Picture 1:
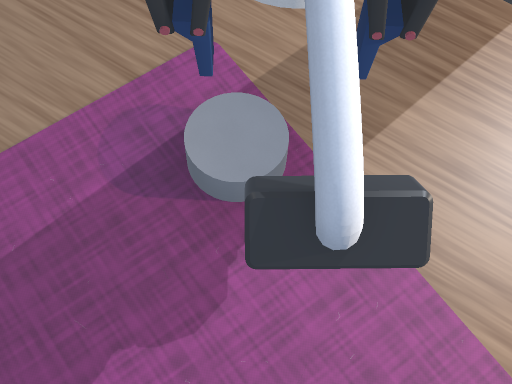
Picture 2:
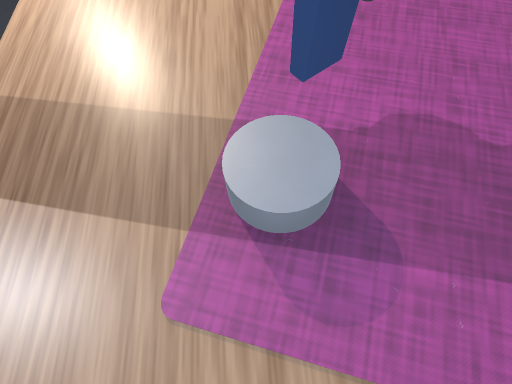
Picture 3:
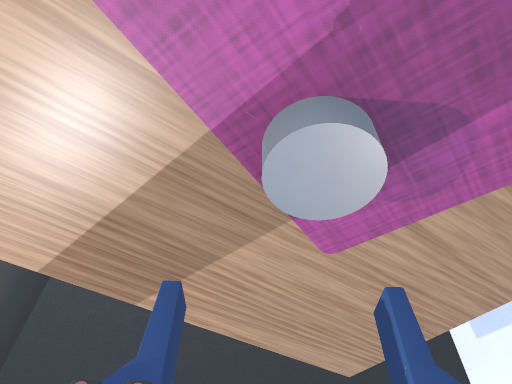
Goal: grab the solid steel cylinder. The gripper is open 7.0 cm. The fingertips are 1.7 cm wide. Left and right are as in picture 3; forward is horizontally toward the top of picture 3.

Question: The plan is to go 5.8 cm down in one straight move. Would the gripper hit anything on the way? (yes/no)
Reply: no
